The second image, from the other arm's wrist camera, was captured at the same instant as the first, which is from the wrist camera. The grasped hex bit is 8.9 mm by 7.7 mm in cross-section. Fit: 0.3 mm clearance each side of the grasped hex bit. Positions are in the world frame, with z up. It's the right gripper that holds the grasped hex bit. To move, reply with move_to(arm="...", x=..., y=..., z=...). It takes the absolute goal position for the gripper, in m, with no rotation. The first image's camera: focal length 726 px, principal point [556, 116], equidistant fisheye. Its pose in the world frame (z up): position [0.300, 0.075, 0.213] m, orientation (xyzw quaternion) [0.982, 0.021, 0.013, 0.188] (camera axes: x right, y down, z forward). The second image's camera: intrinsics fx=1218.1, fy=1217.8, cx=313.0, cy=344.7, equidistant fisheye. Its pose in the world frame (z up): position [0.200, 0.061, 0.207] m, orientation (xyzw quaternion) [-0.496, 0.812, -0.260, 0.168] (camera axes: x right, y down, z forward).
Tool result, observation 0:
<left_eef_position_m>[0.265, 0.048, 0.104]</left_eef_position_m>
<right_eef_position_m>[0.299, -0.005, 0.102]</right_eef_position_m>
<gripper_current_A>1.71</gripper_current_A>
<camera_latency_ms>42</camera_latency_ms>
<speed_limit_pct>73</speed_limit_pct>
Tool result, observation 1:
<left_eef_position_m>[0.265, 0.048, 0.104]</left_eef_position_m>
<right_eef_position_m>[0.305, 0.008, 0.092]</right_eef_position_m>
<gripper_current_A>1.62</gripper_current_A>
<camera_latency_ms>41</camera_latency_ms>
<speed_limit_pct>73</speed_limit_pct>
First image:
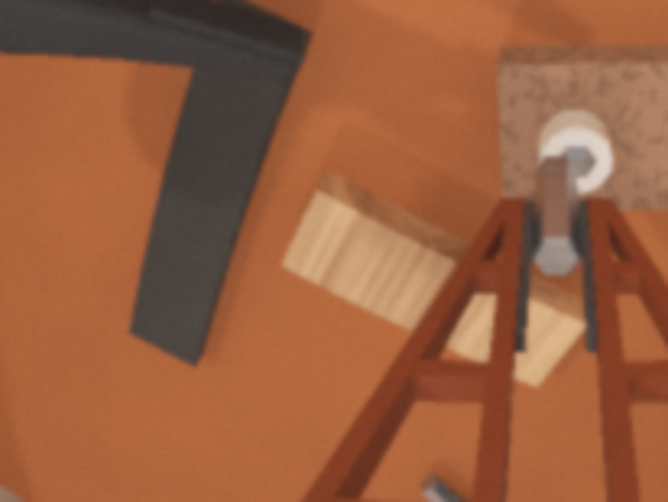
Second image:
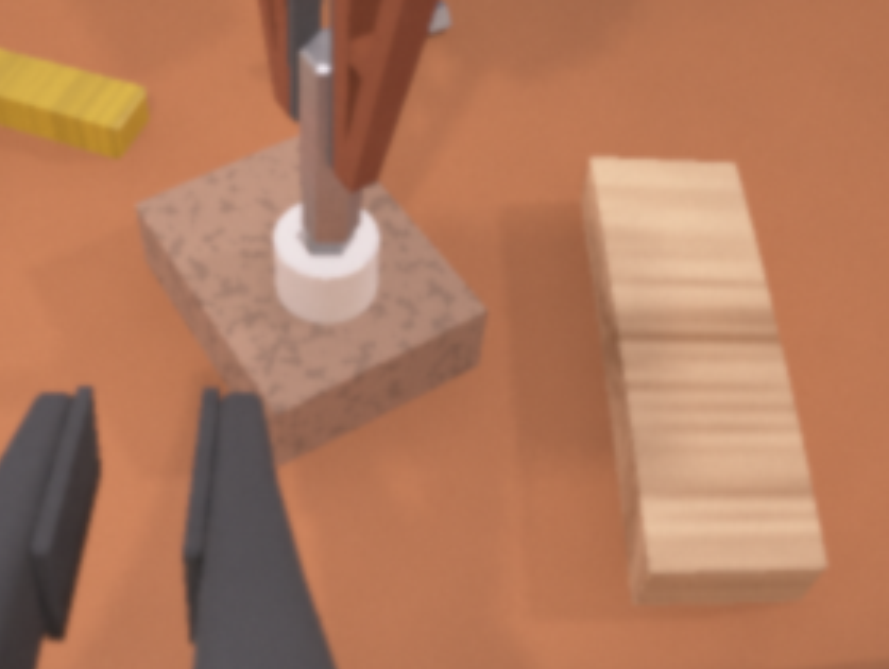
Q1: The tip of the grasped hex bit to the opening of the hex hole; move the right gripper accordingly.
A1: move_to(arm="right", x=0.310, y=0.006, z=0.084)
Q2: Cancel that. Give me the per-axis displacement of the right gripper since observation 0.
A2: [0.006, 0.013, -0.010]
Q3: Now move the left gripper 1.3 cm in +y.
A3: move_to(arm="left", x=0.265, y=0.061, z=0.104)
